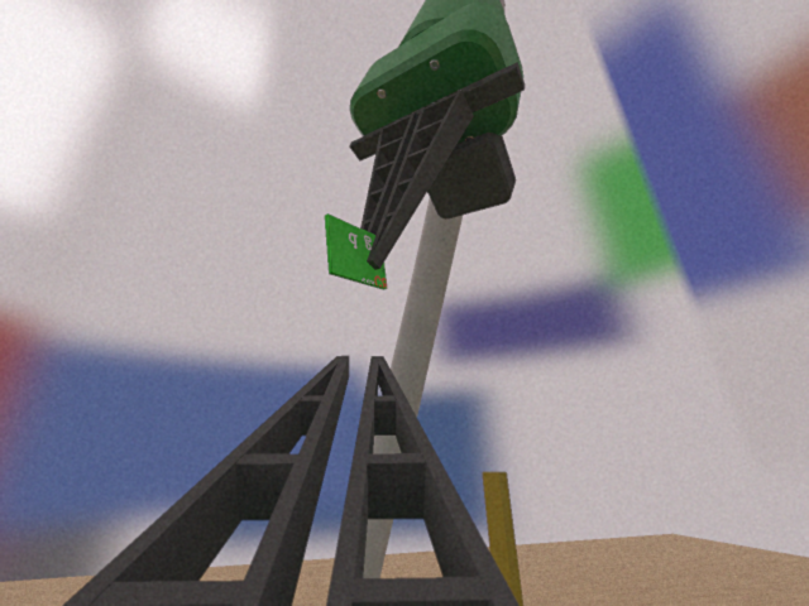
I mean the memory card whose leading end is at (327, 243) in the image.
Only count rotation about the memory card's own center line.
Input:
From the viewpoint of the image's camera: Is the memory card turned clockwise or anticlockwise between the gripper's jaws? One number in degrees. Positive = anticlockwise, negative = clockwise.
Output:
+9
